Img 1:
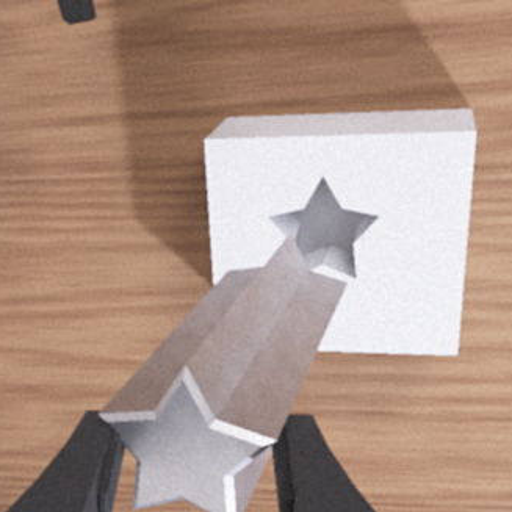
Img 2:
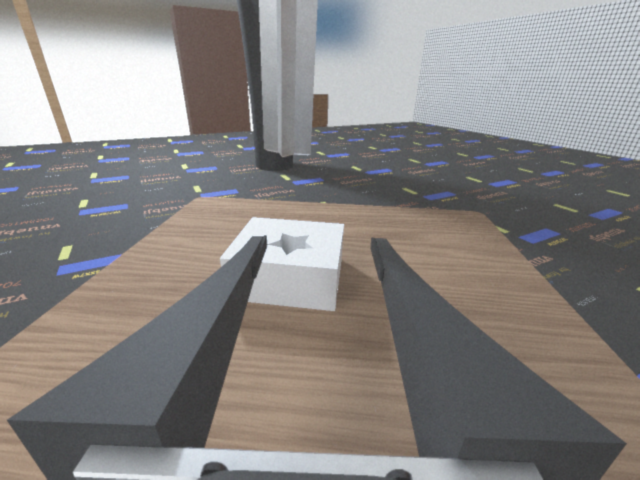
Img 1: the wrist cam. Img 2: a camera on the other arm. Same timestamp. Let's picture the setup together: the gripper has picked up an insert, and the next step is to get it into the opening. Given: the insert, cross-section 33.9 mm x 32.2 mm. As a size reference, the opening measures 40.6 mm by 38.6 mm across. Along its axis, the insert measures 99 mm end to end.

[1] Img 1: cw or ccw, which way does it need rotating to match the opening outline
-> ccw

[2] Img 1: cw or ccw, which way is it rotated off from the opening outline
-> cw

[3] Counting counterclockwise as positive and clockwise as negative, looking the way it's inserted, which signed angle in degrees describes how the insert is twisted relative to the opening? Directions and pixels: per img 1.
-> -4°

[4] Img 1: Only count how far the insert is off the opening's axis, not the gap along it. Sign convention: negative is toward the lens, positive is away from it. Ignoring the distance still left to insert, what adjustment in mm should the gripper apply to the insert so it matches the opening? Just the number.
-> 7

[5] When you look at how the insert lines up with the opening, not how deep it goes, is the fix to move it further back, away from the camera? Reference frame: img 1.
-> Yes

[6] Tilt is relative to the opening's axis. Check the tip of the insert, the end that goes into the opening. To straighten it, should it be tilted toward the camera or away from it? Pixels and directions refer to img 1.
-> Toward the camera

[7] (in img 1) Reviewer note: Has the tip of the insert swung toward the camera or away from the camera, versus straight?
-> The tip has swung 3° away from the camera.

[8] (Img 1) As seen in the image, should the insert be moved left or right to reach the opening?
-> Right

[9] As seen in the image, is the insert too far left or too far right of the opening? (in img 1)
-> Too far left

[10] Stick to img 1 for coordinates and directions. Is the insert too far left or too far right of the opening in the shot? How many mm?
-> Left, 4 mm

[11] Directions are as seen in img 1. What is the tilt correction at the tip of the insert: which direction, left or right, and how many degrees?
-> Left, 4°

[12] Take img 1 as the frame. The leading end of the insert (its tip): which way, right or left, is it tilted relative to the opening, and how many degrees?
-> Right, 4°

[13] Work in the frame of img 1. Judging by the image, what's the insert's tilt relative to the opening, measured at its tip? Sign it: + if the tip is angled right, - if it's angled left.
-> 4°
